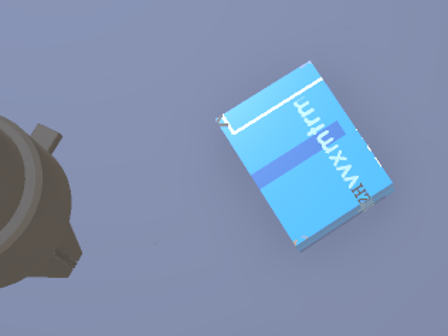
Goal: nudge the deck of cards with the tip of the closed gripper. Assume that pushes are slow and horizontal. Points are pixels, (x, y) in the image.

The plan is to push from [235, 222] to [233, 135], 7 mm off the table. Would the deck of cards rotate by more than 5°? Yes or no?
Yes

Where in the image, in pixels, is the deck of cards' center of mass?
[305, 155]

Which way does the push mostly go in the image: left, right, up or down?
up
